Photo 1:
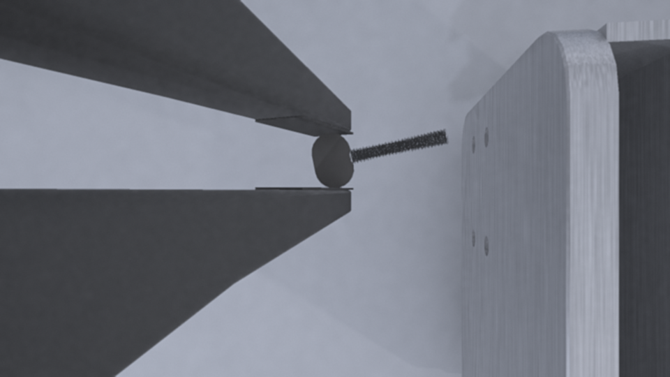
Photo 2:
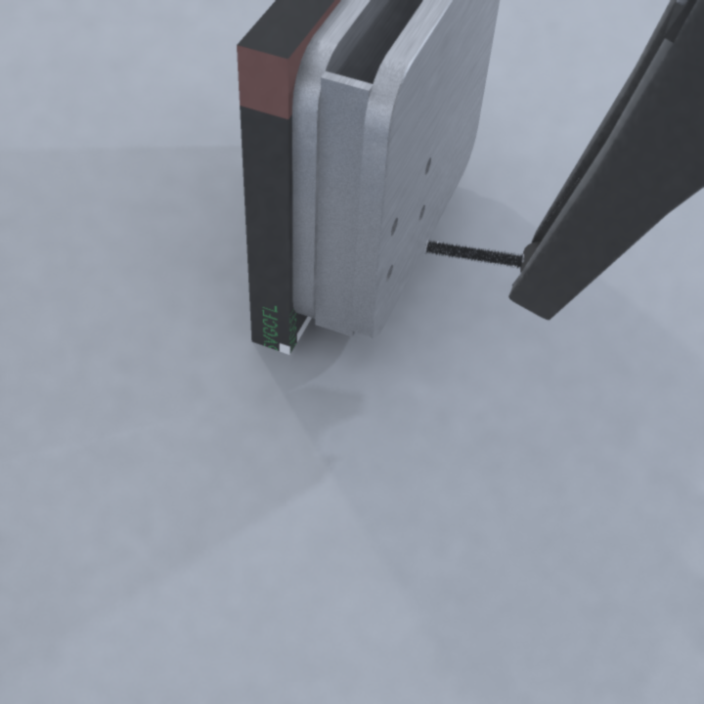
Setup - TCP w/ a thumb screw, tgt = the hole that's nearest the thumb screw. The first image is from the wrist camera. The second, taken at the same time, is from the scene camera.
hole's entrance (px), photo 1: (486, 137)
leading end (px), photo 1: (446, 136)
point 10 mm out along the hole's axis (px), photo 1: (450, 137)
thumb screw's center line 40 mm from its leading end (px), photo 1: (317, 164)
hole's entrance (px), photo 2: (394, 226)
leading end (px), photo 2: (425, 246)
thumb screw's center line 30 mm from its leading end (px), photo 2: (524, 262)
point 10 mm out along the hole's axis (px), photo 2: (425, 236)
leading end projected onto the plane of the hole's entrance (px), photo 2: (392, 236)
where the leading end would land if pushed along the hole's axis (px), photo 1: (484, 135)
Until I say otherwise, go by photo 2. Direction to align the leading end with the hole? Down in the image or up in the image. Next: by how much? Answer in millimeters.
up, 2.8 mm
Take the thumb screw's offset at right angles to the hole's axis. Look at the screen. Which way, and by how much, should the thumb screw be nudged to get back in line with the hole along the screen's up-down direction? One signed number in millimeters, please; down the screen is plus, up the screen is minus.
-2.8 mm
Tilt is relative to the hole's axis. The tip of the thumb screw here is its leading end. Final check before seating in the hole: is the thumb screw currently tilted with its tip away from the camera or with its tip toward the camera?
It is tilted with its tip 8° toward the camera.
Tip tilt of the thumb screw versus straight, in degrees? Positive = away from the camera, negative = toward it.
-8°
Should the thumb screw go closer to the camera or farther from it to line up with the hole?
Closer
